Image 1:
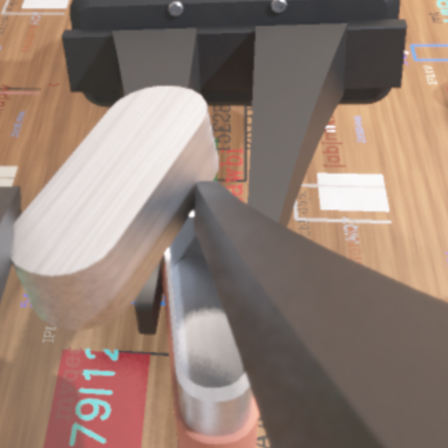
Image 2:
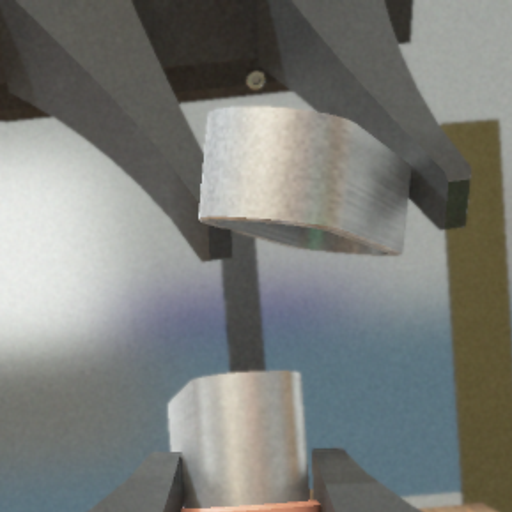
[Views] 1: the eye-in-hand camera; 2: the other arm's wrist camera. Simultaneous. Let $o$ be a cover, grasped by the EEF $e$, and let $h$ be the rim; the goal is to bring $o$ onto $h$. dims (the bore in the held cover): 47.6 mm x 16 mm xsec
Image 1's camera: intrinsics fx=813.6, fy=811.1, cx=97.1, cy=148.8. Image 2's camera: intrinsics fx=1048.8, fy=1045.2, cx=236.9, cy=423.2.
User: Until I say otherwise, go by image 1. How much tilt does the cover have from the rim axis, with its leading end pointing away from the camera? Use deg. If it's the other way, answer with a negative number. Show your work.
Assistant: Leading end at [130, 225]
10 mm back along its center line: [117, 187]
If it were straight, that would be at [125, 193]
The difference has a component of 8.4 px away from the camera
At about 4.27 px/mm, that's 8.4 / 4.27 = 2.0 mm
Its tail end leans asin(2.0 / 10) = 12° that way, so its leading end points towards the camera
Answer: -12
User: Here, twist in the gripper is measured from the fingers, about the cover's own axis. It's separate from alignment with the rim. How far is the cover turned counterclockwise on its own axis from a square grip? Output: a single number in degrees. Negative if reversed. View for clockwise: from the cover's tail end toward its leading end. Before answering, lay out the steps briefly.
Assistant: Across its leading end, its midline runs from [86, 215] to [177, 236]
Square in the fingers, that would run from [78, 235] to [182, 214]
So it's rolled about 32° clockwise
Answer: -32
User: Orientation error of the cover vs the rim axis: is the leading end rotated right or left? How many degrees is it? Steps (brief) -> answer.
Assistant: Leading end at [130, 225]
10 mm back along its center line: [117, 187]
If it were straight, that would be at [125, 193]
The difference has a component of 7.2 px left
At about 5.43 px/mm, that's 7.2 / 5.43 = 1.3 mm
Its tail end leans asin(1.3 / 10) = 7° that way, so its leading end points right
Answer: Right, 7°
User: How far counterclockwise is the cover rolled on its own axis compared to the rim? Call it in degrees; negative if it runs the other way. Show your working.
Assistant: Across its leading end, its midline runs from [86, 215] to [177, 236]
Matched to the rim, that would run from [78, 234] to [182, 215]
So it's rolled about 31° clockwise
Answer: -31
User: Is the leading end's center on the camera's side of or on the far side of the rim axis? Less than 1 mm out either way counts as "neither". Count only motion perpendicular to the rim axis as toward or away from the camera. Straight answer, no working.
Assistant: Far side
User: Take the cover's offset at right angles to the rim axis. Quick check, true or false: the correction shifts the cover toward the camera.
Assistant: True
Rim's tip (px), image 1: [205, 294]
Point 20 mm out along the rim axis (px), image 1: [203, 240]
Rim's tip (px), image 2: [227, 390]
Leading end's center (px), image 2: [309, 239]
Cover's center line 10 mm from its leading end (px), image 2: [316, 173]
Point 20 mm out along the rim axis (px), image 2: [218, 261]
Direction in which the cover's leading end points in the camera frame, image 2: [-0.09, 0.99, 0.11]
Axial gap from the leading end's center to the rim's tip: 22.0 mm
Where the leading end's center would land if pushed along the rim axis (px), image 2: [320, 383]
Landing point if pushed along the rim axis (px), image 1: [139, 284]
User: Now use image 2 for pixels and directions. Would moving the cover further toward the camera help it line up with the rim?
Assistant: No
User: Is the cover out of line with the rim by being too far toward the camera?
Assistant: Yes
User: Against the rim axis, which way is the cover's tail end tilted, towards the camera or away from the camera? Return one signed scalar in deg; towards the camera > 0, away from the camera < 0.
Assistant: 10
